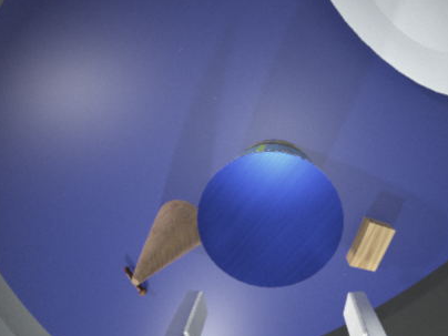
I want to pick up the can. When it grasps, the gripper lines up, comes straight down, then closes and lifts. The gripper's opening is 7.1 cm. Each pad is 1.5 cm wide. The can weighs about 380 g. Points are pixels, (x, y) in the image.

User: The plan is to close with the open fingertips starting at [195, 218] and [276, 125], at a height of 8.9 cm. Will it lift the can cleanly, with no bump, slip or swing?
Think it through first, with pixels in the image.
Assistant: Way in: clear.
The fingers overlap it by 2.1 cm from their tips.
They meet a corner or a slope.
That's too steep for friction to hold.
Answer: No
